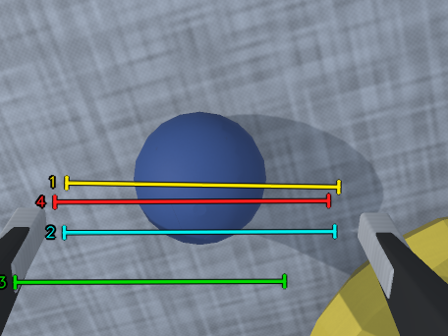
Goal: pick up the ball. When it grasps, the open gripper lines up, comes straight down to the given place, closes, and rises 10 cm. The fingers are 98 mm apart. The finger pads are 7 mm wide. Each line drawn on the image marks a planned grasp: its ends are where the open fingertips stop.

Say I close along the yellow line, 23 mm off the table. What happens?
It's held firmly, and lifts cleanly.
